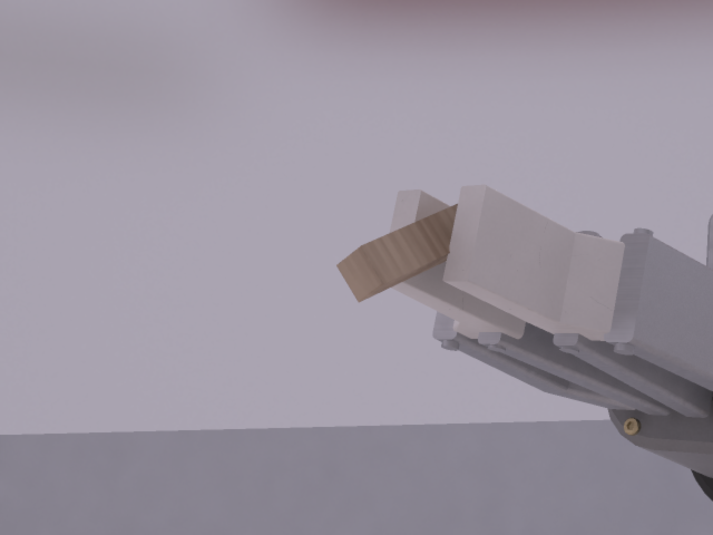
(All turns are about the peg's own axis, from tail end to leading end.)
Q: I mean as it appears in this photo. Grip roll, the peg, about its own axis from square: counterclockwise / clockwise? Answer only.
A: counterclockwise
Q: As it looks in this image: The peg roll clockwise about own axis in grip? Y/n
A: no
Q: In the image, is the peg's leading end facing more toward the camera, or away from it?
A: toward
